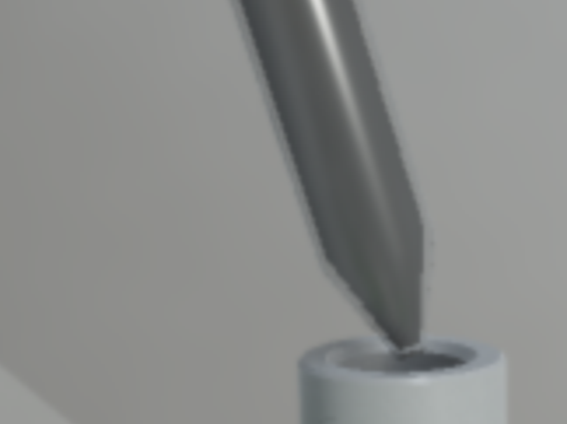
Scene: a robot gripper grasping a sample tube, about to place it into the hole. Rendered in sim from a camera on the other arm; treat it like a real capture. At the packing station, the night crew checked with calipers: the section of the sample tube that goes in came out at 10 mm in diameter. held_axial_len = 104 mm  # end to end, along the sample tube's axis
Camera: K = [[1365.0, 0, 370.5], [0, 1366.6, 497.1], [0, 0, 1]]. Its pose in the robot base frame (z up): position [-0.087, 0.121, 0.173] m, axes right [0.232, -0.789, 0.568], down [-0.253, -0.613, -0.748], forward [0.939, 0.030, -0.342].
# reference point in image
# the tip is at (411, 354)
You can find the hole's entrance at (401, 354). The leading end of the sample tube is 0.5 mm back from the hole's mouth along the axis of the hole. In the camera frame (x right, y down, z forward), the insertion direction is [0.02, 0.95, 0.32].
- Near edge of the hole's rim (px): (401, 369)
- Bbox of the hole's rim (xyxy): [335, 341, 466, 369]
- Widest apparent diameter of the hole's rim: 131 px
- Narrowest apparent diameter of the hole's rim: 28 px
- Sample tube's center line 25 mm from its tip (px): (315, 60)
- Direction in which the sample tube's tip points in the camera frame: [0.31, 0.91, 0.26]
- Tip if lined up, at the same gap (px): (401, 349)
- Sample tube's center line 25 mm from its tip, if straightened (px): (407, 43)
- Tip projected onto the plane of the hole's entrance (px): (411, 359)
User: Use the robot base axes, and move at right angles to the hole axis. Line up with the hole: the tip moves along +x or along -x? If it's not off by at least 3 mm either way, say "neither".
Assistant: neither
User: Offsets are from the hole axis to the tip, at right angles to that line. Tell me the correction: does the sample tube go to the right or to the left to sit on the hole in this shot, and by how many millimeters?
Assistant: To the left, 1 millimeter
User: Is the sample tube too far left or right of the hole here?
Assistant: right
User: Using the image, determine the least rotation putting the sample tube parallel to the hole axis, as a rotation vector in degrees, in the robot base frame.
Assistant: [17, 2, 0]
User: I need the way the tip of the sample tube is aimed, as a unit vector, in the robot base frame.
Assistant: [0.09, -0.80, -0.59]
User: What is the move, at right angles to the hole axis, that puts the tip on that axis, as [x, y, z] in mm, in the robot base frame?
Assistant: [1.6, 1.1, -0.7]
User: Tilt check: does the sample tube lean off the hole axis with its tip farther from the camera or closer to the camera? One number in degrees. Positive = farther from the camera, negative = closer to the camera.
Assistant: -1.9
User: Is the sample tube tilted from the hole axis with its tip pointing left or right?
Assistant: Right
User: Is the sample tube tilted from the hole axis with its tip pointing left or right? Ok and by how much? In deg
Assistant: Right, 17.2°
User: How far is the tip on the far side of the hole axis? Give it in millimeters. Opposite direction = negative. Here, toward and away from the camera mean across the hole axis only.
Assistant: -2
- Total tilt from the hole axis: 17.3°
